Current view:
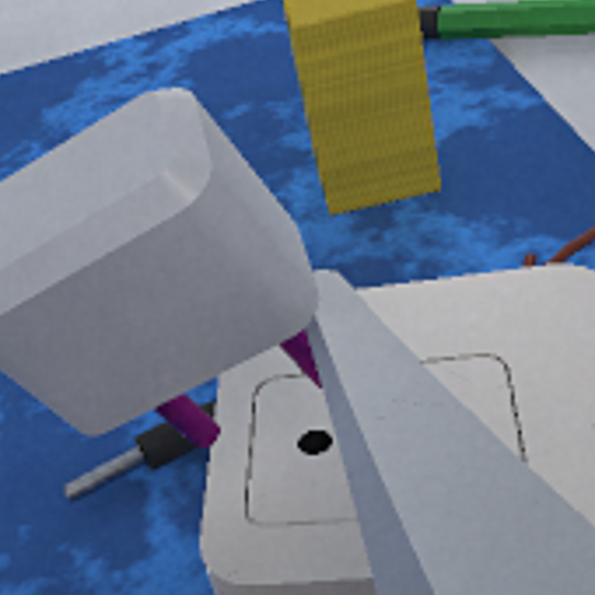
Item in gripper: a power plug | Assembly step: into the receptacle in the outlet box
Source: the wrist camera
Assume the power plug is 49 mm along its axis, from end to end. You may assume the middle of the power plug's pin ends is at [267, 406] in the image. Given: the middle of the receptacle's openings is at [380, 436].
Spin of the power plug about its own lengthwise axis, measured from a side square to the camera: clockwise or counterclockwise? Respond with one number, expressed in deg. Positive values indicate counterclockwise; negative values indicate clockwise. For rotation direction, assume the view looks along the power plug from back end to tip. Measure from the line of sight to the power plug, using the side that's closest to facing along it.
-24.5
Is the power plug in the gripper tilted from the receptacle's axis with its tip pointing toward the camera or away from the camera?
away
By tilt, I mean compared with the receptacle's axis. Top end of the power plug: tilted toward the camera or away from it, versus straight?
Toward
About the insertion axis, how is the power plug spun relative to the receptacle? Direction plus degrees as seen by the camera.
CCW 10.4°
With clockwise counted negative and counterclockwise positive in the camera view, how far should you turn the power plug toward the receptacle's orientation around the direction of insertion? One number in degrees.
-10.4°
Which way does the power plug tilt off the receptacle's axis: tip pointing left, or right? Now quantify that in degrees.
right, 18.8°
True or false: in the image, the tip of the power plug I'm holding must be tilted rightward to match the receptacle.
False
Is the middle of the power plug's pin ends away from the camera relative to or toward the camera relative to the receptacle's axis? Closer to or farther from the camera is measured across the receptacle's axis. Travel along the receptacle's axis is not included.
toward
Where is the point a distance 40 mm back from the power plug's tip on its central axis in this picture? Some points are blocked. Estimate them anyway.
[97, 238]
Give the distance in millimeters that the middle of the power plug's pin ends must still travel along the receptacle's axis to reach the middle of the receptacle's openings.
15.0 mm
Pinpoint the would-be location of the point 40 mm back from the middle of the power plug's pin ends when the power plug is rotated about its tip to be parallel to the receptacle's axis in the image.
[198, 153]
